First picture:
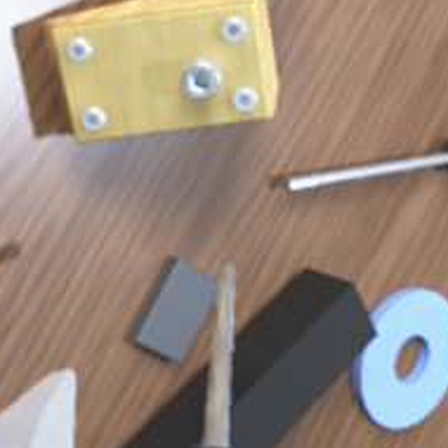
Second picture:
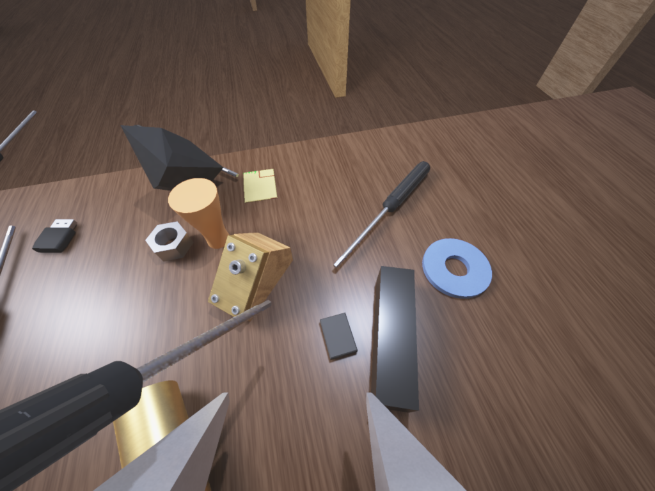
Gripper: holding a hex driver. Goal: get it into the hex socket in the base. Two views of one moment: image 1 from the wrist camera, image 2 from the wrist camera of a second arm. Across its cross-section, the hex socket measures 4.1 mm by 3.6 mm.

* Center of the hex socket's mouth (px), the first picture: (200, 81)
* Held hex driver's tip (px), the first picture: (226, 270)
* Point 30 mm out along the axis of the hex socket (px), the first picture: (185, 116)
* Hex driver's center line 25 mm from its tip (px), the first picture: (222, 325)
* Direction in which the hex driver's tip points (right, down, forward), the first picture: [-0.05, -0.37, 0.93]
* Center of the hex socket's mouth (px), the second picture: (234, 267)
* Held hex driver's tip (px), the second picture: (268, 303)
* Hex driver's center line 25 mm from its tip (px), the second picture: (239, 319)
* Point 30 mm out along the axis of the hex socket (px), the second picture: (196, 277)
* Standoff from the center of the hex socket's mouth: 22 mm
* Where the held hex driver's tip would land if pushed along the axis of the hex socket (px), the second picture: (288, 292)
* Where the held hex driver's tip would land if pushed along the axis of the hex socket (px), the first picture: (233, 233)
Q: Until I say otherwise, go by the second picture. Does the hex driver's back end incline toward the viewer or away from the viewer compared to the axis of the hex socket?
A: Toward
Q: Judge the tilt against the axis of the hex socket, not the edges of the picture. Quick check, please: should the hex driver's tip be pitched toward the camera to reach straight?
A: Yes
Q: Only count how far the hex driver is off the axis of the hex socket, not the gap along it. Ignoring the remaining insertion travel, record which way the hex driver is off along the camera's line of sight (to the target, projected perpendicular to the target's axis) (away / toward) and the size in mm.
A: Toward, 29 mm
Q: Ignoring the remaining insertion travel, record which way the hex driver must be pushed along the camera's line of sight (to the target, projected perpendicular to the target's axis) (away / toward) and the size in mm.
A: Away, 29 mm
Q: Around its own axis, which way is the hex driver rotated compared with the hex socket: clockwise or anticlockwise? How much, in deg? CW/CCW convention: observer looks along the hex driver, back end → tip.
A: Can't tell exactly from this view: probably between 28 deg clockwise and 6 deg anticlockwise. I'd look again from closer, or from another side.
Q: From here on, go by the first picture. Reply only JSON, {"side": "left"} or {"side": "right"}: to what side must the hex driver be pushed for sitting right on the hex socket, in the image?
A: {"side": "left"}
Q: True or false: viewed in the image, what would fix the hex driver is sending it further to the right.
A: False
